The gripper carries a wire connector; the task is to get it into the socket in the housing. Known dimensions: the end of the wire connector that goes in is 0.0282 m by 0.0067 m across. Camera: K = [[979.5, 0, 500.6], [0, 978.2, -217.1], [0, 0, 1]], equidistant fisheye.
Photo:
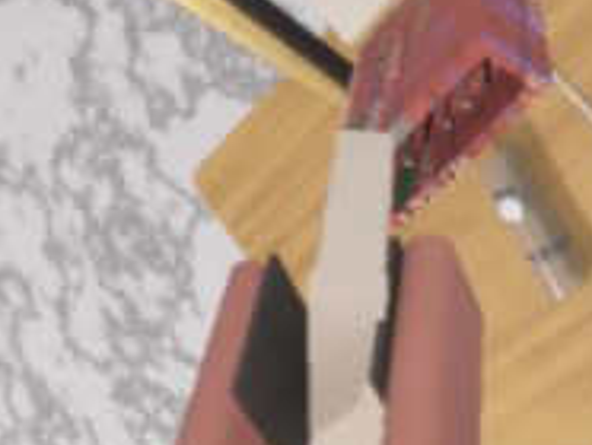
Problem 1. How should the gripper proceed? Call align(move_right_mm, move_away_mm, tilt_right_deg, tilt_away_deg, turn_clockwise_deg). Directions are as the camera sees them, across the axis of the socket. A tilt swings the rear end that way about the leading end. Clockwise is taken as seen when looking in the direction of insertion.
align(8.3, -5.6, -1, 2, 34)

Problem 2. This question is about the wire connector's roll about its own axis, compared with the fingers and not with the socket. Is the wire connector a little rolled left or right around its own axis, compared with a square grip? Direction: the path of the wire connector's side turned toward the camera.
Right
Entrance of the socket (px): [436, 141]
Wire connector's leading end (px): [362, 222]
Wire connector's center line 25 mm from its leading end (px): [348, 364]
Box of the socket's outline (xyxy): [350, 54, 529, 217]
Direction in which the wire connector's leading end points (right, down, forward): [-0.06, -0.22, 0.97]
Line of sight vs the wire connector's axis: 38.5°
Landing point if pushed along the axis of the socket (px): [371, 167]
